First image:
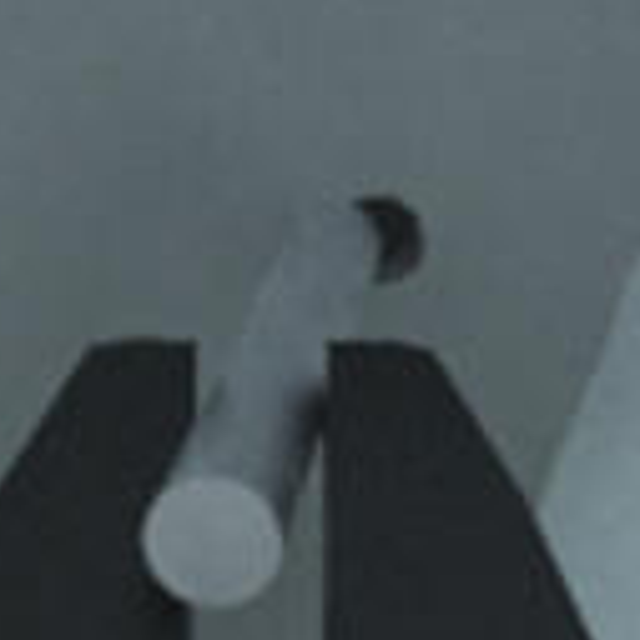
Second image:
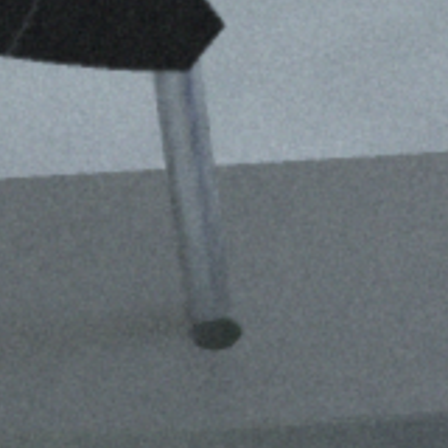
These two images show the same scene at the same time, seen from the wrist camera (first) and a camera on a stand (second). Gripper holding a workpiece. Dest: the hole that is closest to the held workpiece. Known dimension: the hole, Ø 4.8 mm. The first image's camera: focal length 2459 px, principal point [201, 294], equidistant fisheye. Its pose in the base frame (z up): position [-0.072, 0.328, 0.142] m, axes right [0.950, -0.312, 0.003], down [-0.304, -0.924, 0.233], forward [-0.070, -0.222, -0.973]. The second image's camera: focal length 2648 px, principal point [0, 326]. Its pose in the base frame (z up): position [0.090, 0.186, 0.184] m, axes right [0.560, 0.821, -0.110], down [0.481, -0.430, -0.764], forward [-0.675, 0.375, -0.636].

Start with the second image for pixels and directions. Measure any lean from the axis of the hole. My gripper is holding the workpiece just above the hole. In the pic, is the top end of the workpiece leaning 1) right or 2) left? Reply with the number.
2
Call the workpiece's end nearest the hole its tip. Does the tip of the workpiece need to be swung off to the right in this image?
No.
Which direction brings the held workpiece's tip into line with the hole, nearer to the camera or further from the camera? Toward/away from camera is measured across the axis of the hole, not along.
nearer
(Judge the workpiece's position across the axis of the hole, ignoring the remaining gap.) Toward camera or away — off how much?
2 mm away from the camera.
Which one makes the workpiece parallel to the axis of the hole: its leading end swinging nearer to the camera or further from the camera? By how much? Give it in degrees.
8 degrees further
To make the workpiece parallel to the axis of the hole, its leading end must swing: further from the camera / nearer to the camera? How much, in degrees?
8 degrees further
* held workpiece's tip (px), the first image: [334, 244]
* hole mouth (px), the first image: [377, 243]
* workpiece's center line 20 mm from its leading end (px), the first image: [294, 343]
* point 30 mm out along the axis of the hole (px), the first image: [431, 401]
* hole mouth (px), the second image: [215, 332]
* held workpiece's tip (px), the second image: [208, 308]
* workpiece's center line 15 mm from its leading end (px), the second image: [190, 173]
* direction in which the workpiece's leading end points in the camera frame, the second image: [0.15, 0.84, 0.52]
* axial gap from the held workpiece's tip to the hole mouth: 1 mm
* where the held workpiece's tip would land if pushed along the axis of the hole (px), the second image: [209, 318]
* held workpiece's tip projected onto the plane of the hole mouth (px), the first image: [333, 239]
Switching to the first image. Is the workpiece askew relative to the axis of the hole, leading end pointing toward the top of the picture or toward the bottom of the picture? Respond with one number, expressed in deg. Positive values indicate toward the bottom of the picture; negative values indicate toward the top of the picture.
0
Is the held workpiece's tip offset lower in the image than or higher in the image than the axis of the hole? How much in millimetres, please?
0 mm
